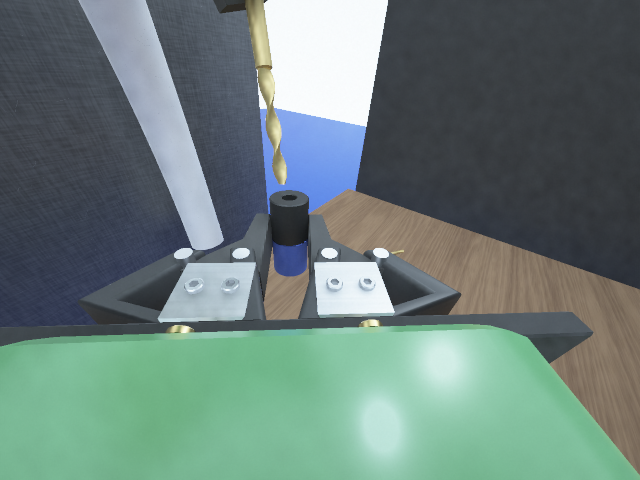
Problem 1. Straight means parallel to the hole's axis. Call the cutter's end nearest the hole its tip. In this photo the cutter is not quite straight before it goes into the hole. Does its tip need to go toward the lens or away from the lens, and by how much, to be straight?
Away from the lens, 11°
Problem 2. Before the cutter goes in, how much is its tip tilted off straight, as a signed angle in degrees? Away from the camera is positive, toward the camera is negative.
-11°
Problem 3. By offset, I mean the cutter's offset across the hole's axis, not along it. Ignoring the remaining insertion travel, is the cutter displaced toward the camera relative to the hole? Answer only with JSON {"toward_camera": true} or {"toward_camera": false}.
{"toward_camera": false}
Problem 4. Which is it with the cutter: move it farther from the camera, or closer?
Move it closer to the camera, 3.2 mm.
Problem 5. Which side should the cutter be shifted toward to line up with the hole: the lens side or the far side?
the lens side
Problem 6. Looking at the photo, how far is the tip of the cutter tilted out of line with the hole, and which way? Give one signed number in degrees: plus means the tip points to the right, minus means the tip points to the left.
7°
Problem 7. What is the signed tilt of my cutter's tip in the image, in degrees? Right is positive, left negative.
7°
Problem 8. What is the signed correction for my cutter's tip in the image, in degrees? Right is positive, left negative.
-7°
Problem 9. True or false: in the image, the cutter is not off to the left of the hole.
False
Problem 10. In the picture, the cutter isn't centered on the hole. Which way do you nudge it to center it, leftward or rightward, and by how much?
Rightward, 2.5 mm
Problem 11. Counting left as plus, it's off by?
2.5 mm
